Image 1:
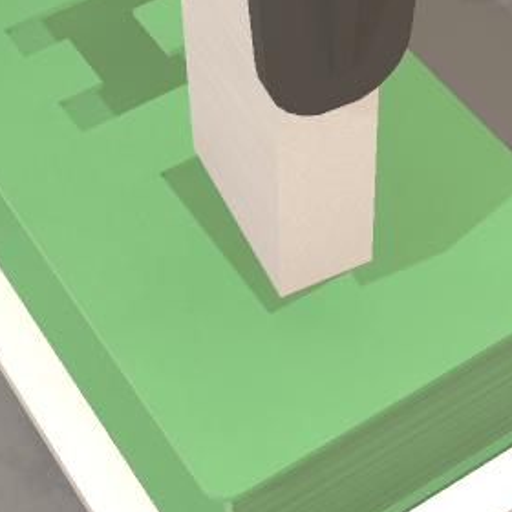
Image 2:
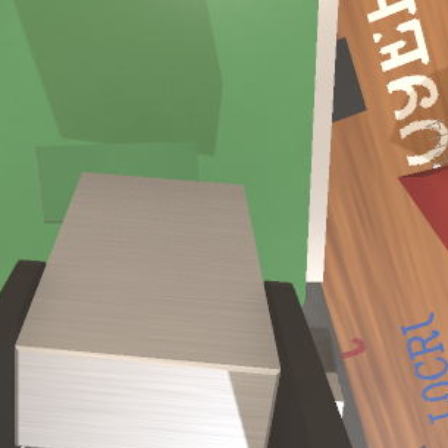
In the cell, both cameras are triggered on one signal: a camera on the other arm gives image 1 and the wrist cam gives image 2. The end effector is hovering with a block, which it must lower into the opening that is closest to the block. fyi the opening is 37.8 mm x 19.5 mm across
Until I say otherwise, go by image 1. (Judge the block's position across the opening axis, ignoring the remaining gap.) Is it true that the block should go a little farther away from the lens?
Yes
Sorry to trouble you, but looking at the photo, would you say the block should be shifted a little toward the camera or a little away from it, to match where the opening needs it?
away
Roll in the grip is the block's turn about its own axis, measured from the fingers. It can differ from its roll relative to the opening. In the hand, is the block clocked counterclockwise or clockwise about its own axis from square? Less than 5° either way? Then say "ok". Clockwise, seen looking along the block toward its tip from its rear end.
ok
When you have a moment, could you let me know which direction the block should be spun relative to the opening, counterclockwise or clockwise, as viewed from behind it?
Counterclockwise
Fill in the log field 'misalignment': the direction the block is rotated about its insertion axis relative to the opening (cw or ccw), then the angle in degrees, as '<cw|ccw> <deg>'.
cw 7.0
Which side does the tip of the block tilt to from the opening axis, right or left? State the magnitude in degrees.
0.9° left
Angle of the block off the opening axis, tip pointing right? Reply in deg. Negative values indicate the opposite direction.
-0.9
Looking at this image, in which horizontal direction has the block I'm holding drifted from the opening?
To the right.
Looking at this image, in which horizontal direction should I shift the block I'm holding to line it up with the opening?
To the left.
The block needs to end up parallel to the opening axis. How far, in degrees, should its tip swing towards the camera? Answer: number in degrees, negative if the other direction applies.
1.4
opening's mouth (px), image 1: [259, 216]
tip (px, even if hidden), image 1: [279, 204]
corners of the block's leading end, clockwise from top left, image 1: [197, 150], [277, 121], [367, 261], [282, 295]
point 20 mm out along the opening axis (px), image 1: [254, 141]
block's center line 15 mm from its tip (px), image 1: [278, 145]
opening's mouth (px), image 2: [118, 183]
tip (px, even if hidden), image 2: [159, 213]
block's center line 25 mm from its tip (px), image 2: [155, 259]
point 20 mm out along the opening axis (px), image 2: [108, 213]
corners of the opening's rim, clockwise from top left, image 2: [35, 146], [197, 141], [199, 220], [44, 223]
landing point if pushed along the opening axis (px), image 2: [163, 189]
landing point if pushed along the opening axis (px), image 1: [282, 261]
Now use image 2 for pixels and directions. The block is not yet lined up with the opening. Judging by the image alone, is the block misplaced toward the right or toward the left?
Toward the right
